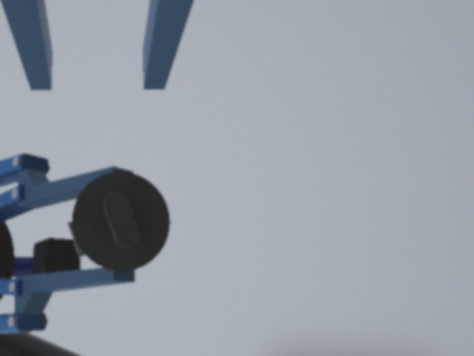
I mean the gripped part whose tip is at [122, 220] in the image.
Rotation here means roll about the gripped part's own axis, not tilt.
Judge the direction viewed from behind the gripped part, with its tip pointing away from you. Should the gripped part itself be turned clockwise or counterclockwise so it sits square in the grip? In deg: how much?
20° counterclockwise
